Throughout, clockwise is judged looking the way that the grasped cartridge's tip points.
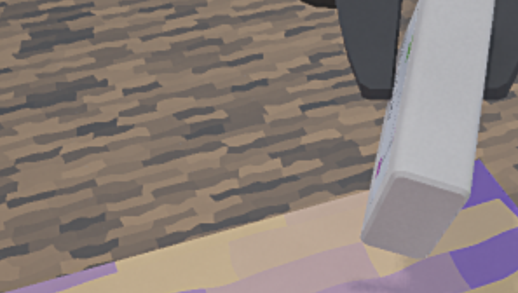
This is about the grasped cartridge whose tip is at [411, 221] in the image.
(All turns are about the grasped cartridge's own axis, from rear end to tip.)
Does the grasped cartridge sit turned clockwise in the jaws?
no
